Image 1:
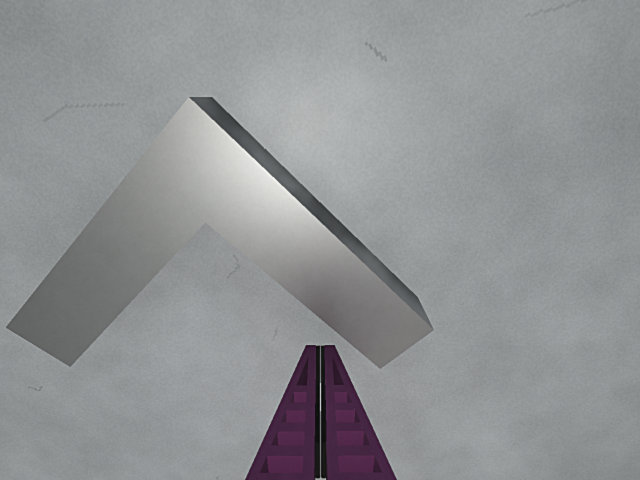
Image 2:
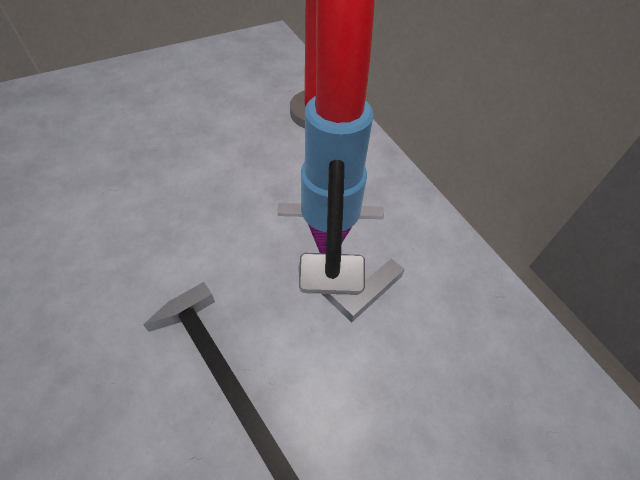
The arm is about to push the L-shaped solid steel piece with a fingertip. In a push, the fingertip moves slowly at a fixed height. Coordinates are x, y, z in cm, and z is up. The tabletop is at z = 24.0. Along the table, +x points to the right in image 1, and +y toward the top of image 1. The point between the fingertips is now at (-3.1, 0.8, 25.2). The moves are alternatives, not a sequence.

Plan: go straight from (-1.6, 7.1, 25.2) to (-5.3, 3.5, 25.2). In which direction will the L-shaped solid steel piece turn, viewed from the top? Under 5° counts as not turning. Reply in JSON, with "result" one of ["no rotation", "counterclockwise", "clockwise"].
{"result": "clockwise"}

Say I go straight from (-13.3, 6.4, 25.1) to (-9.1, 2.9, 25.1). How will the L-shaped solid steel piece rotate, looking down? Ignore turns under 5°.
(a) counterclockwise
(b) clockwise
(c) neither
a

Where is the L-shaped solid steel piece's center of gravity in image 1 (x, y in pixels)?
(220, 251)

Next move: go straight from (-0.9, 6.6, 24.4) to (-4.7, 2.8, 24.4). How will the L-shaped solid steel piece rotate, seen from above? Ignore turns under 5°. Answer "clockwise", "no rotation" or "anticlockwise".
clockwise

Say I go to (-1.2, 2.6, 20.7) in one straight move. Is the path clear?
No.

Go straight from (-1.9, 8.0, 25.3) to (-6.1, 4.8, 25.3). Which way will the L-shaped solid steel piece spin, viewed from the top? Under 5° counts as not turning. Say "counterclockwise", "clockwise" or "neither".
neither
